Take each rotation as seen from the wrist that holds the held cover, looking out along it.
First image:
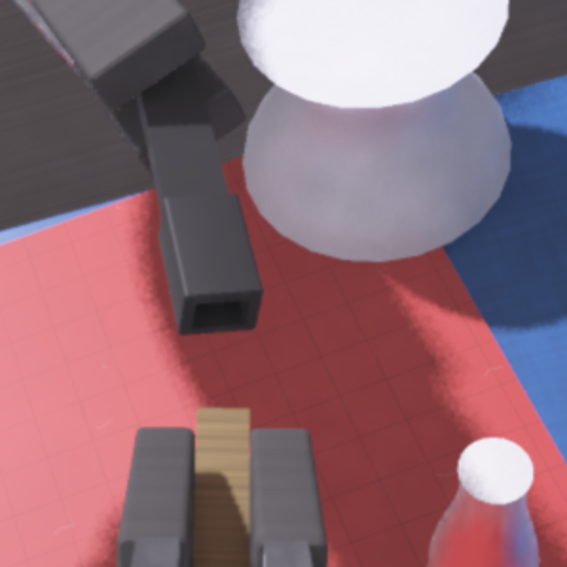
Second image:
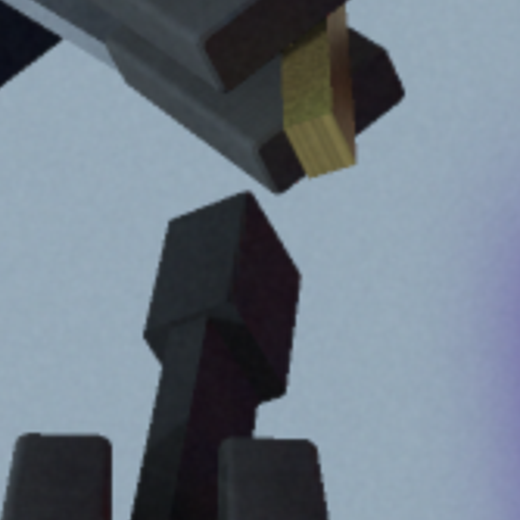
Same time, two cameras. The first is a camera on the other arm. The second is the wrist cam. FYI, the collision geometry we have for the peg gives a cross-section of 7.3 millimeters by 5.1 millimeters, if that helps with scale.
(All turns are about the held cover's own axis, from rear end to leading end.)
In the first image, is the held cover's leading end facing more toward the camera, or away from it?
toward

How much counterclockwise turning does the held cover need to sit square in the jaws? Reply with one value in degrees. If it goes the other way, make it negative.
-29

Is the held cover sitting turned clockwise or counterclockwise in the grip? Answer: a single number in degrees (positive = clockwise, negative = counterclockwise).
-29
